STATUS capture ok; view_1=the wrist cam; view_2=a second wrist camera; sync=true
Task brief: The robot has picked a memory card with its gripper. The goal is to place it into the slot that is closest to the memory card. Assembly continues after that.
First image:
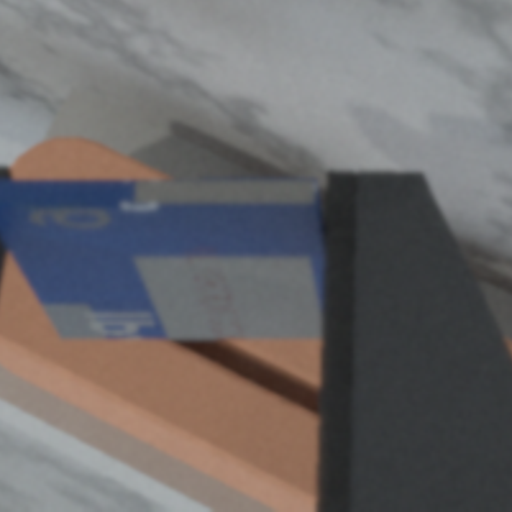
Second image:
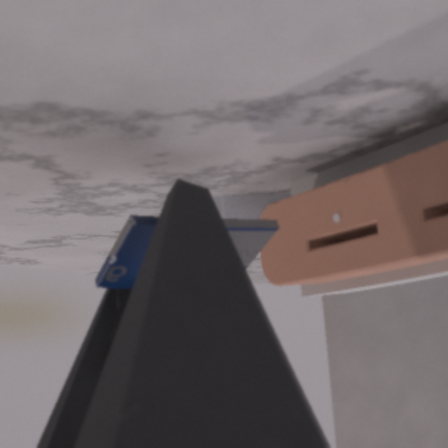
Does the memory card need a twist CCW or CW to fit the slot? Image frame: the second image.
It needs a 24.7° twist CW.
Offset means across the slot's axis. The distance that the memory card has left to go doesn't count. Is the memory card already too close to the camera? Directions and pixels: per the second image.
No
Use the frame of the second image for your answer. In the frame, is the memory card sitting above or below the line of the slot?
Below
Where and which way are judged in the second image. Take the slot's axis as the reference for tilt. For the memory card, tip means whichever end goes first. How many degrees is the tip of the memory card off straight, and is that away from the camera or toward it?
3.9°, toward the camera
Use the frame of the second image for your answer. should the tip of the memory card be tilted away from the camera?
yes
